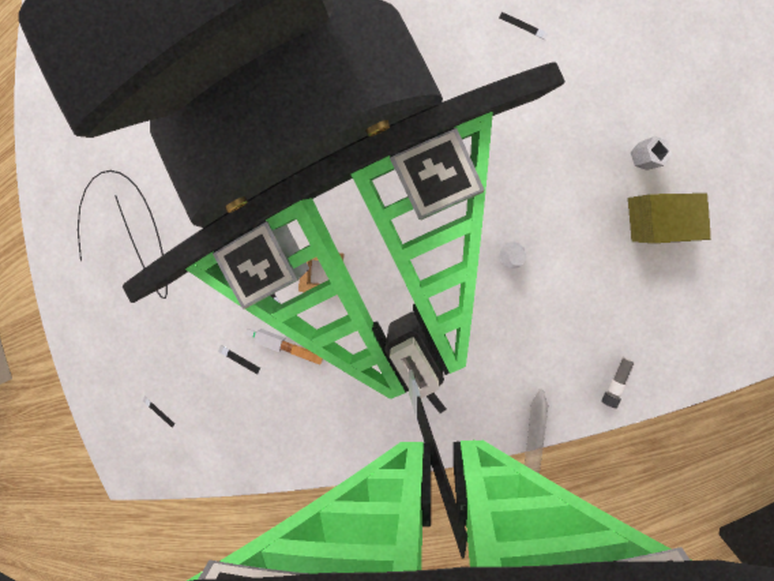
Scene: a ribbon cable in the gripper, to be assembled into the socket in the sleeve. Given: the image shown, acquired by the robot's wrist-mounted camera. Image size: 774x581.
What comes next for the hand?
Tilt the ribbon cable's rear end 11.1° to the left and 13.5° toward the viewer, pivoting on its leading end. Roll it 26.4° anticlockwise, as seen from its rear end. Move the ribbon cable 1.1 mm to the right and 2.1 mm toward the viewer. Then push it straight in.
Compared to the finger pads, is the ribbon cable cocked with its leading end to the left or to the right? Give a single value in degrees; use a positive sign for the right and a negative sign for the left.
-13.0
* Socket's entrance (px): (415, 372)
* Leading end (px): (410, 382)
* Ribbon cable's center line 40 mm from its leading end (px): (454, 517)
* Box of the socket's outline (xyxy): [402, 355, 427, 389]
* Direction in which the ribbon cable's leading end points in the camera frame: [-0.22, -0.50, 0.84]
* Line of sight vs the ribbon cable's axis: 39.5°
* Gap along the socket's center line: 1.2 mm
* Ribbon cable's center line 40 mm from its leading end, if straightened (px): (410, 485)
